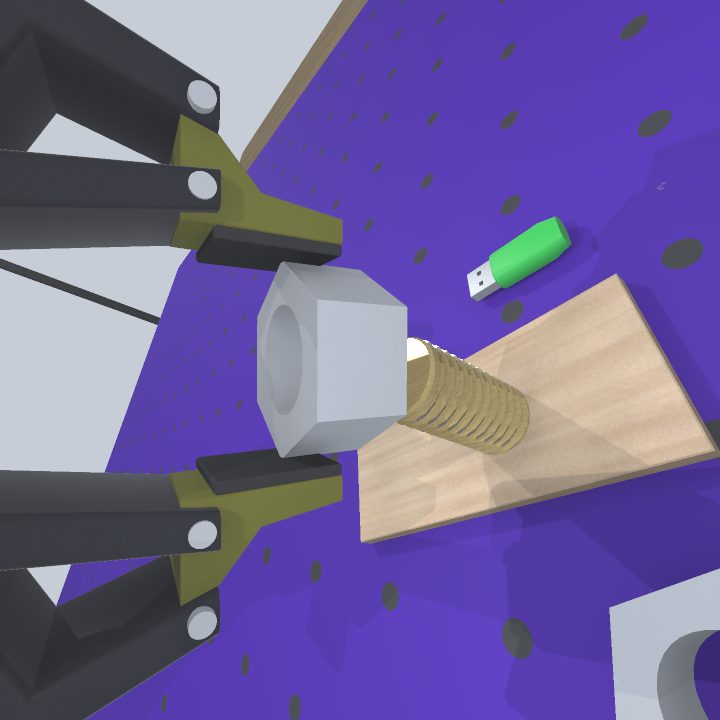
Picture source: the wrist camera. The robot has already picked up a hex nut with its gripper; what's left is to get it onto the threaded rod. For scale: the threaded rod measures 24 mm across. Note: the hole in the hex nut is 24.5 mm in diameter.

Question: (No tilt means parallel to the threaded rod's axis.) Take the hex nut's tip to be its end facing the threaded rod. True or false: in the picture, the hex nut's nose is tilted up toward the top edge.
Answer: True

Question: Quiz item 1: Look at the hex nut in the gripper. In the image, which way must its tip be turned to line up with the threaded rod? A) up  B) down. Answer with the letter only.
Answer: B
